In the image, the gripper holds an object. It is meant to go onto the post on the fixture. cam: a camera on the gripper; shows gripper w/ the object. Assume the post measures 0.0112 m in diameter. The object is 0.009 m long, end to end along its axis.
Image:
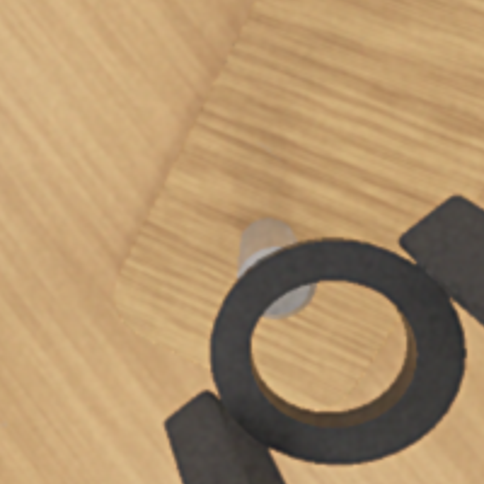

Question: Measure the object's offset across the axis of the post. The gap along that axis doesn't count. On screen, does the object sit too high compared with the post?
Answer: No
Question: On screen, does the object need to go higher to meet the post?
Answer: Yes
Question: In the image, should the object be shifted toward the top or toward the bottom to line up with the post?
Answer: Toward the top
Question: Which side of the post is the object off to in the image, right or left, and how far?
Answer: Right, 8 mm
